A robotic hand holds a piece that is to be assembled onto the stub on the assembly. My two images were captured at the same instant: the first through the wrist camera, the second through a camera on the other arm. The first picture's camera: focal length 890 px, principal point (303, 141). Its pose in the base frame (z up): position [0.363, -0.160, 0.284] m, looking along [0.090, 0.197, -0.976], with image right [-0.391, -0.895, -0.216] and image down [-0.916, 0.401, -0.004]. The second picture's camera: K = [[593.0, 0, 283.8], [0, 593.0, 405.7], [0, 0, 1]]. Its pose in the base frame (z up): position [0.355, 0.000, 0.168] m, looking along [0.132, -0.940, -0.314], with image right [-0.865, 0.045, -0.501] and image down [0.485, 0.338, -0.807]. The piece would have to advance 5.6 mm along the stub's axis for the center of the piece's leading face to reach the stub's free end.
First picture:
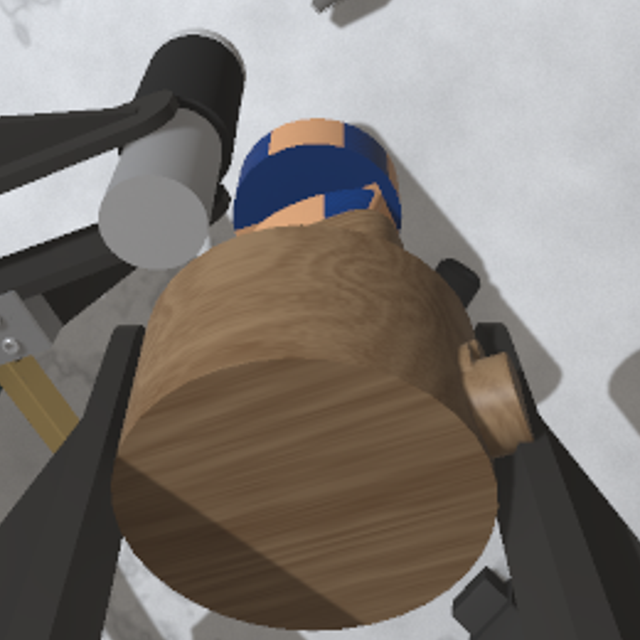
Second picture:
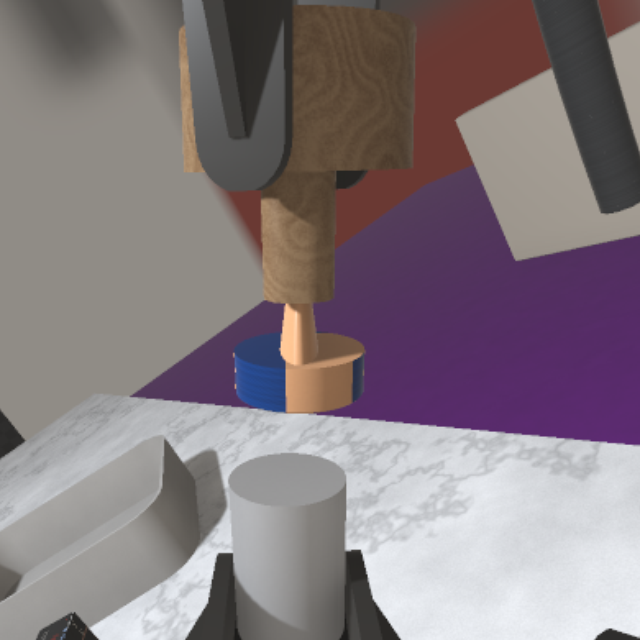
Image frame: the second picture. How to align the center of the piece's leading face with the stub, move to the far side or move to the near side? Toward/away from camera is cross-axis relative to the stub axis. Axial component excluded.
near side
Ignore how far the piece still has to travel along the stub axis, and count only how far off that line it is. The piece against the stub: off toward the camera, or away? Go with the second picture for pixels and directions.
away
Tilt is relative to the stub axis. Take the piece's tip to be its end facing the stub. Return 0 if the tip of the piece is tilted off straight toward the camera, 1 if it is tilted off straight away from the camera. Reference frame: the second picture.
1
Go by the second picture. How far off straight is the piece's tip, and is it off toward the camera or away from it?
3°, away from the camera
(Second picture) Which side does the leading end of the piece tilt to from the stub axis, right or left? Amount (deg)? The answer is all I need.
0 degrees
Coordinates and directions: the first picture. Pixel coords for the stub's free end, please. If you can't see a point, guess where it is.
(153, 223)
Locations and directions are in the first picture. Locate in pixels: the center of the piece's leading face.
(318, 189)
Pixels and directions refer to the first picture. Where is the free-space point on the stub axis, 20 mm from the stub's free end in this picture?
(135, 284)
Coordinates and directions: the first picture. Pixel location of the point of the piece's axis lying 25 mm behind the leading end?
(314, 271)
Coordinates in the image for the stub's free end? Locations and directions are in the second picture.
(287, 477)
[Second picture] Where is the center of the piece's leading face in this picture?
(299, 389)
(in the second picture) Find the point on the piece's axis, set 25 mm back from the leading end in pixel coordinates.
(298, 278)
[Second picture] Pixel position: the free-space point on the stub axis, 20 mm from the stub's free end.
(284, 369)
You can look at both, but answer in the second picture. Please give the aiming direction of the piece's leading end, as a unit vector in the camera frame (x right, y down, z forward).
[0.02, 0.92, 0.38]
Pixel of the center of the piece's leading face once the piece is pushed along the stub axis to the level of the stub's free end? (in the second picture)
(299, 412)
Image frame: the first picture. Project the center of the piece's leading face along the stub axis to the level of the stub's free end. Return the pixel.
(317, 175)
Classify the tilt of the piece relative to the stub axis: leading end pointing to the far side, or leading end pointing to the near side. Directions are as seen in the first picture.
near side
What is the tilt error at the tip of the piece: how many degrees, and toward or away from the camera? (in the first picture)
2° toward the camera
